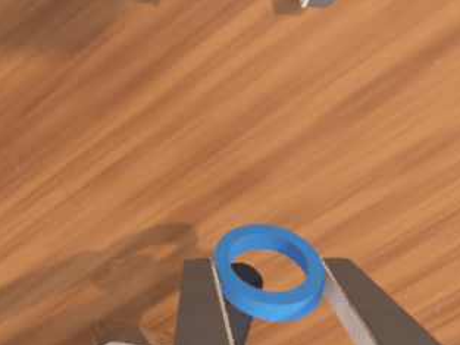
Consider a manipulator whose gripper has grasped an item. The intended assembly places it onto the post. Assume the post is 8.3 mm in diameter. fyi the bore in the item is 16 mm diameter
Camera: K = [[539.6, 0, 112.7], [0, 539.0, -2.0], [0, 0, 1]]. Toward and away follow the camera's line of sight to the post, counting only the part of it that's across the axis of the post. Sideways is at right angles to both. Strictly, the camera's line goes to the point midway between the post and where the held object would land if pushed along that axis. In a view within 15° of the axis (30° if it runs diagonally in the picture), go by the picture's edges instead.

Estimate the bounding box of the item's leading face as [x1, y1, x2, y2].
[214, 239, 323, 322]
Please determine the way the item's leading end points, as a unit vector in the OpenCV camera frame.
[0.06, 0.95, 0.29]
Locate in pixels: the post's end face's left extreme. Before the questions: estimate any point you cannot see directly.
(230, 267)
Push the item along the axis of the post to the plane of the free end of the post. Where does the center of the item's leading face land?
(264, 286)
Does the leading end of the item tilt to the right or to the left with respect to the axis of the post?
Right
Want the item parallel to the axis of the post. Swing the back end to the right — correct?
Yes
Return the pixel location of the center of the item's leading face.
(267, 277)
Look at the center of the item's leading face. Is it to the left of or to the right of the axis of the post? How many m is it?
Right, 0.0044 m
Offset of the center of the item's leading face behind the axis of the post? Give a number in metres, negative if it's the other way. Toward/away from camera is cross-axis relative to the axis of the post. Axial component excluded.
-0.0006
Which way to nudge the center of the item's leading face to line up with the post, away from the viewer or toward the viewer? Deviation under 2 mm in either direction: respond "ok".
ok
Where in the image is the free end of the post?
(245, 274)
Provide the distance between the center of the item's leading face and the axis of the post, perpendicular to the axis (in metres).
0.0044 m
